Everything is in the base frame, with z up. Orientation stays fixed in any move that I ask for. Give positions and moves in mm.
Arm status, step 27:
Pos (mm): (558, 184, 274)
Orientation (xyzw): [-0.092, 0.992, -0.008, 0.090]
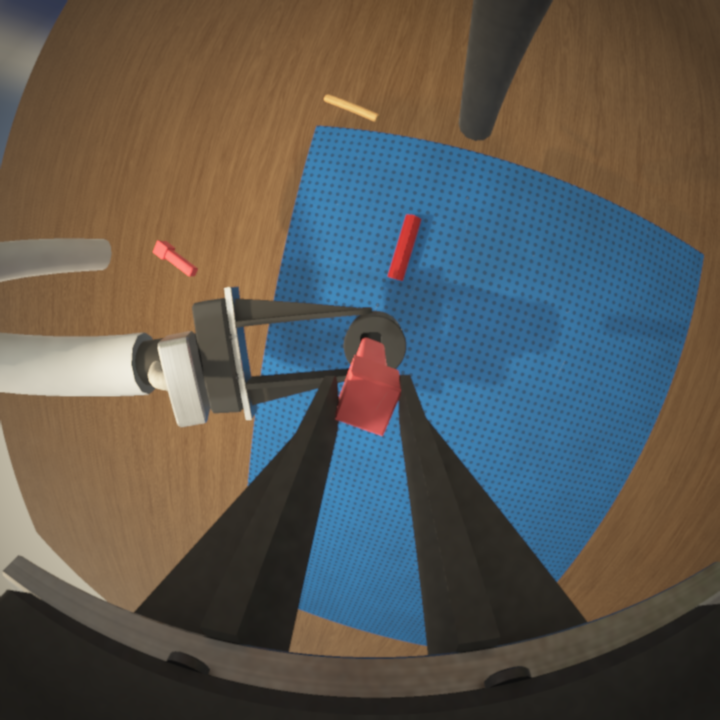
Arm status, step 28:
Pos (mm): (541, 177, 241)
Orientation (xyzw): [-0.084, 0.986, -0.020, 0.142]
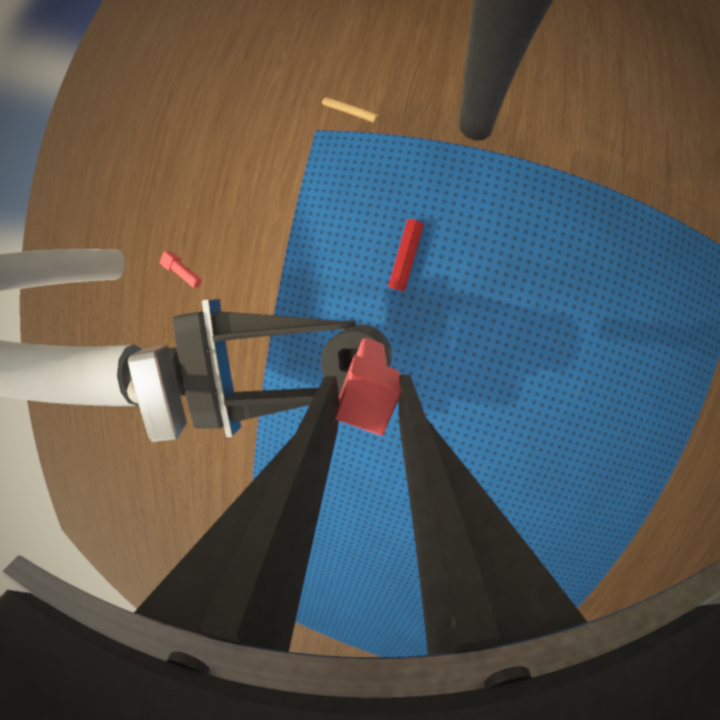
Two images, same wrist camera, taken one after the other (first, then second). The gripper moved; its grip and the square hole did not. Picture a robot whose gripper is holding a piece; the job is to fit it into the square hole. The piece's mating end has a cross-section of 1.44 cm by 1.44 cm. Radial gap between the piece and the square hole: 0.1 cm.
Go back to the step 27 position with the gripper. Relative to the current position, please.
(17, 7, 33)
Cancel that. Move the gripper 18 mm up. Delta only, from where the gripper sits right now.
(0, 0, 18)
